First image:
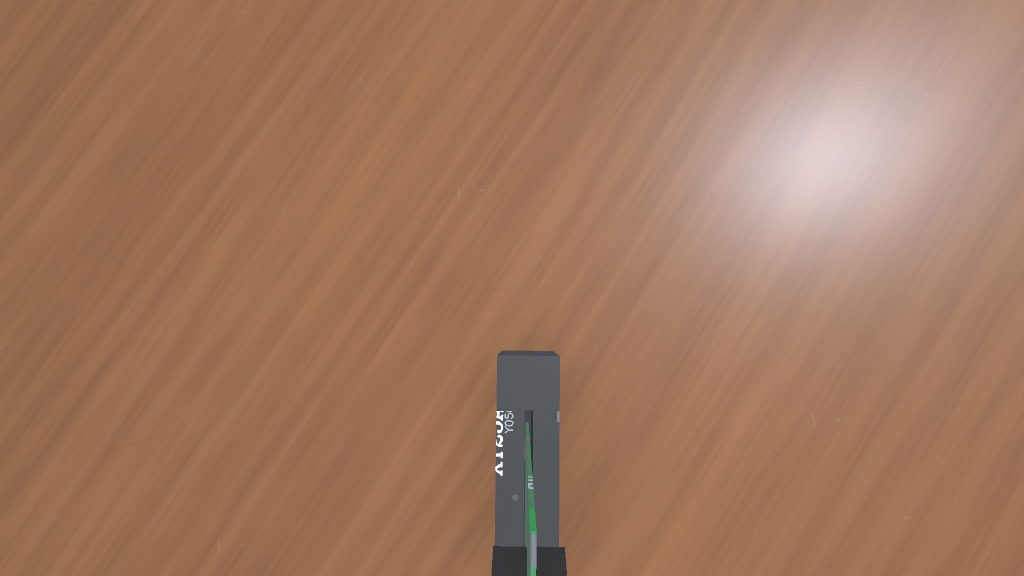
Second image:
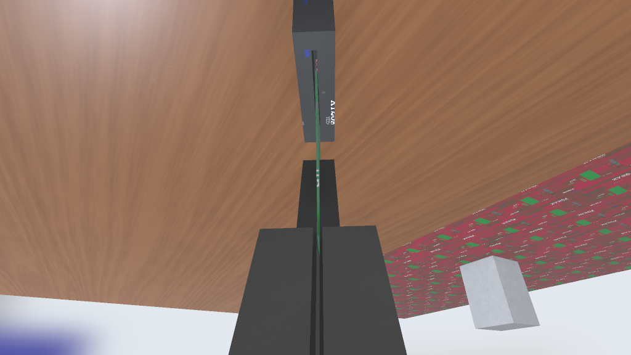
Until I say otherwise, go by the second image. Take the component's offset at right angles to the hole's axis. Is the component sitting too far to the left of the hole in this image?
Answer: No
